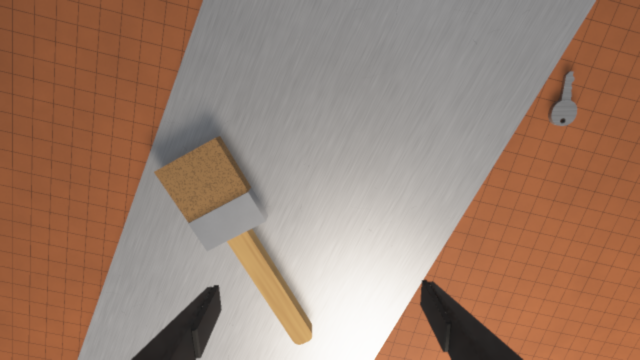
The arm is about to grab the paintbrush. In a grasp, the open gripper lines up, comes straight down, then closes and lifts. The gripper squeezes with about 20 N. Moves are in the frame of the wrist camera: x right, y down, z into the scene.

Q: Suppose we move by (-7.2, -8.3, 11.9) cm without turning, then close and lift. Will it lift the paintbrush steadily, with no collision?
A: No
